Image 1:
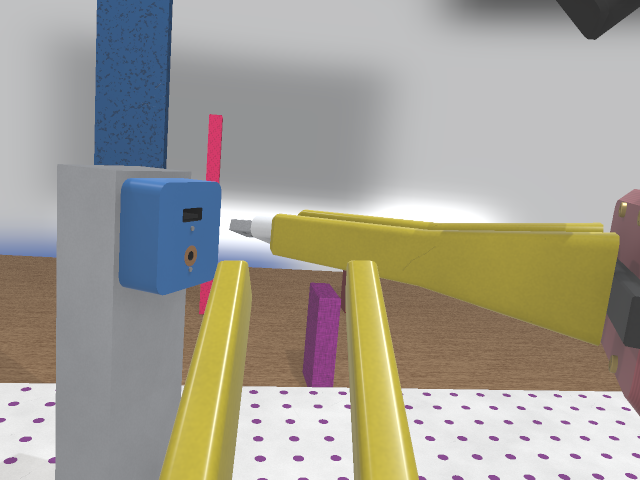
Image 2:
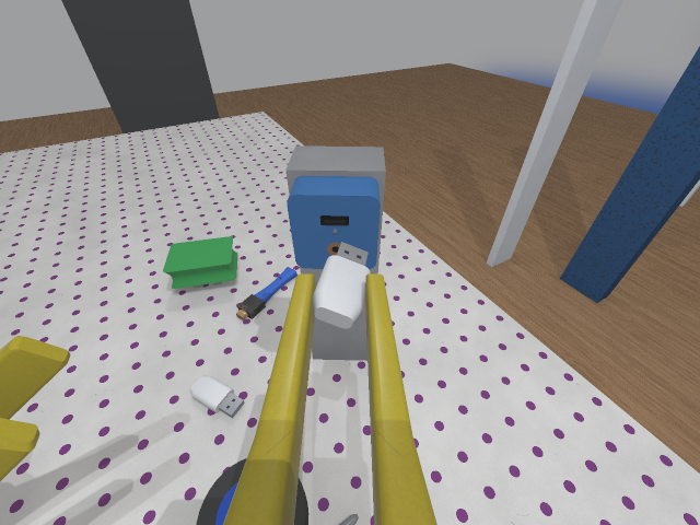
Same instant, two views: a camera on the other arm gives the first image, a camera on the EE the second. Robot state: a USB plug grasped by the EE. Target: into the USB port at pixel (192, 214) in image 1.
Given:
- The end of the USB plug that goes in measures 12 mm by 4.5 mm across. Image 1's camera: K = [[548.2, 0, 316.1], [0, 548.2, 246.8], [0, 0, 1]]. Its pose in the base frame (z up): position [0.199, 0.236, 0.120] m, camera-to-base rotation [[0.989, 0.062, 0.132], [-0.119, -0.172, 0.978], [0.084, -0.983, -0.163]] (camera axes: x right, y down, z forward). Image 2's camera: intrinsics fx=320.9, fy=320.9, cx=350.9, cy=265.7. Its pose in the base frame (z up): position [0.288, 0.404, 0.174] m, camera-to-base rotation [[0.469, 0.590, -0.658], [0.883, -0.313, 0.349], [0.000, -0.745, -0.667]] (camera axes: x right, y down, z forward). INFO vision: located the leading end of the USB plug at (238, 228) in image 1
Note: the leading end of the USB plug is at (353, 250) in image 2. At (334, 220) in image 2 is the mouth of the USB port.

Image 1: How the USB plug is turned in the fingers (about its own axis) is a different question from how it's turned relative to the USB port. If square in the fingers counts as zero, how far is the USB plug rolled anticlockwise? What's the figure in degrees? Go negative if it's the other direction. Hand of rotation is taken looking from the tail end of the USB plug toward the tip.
-19

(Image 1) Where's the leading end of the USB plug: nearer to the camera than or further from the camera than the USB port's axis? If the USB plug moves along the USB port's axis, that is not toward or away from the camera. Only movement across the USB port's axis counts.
Further

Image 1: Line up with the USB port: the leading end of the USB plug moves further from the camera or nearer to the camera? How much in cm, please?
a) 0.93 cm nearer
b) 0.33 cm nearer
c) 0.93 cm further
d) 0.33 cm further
a

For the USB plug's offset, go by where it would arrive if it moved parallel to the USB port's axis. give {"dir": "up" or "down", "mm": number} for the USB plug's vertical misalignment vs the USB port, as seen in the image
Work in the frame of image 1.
{"dir": "down", "mm": 2.6}

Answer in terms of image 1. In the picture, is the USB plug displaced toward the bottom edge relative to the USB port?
Yes

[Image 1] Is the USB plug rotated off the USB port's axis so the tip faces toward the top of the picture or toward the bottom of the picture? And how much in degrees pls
3 deg down

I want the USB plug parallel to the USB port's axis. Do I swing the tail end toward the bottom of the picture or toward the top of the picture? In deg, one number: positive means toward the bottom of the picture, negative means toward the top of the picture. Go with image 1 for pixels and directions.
3

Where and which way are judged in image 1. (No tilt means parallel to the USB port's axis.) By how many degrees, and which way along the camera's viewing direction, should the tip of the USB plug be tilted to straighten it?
9° toward the camera

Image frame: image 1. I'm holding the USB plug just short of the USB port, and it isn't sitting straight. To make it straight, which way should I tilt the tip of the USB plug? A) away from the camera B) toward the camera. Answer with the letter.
B

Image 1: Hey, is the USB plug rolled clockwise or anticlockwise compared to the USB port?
Clockwise
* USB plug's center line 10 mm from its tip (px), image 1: (259, 229)
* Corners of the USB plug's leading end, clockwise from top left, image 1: (230, 218), (248, 226), (246, 237), (228, 229)
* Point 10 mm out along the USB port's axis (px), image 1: (214, 217)
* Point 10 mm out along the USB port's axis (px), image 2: (333, 234)
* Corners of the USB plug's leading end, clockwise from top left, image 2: (341, 241), (368, 251), (364, 259), (338, 249)
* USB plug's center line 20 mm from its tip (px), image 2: (344, 281)
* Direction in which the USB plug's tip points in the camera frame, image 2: [0.17, -0.60, 0.78]
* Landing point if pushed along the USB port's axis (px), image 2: (354, 228)
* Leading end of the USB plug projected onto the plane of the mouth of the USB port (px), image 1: (205, 223)
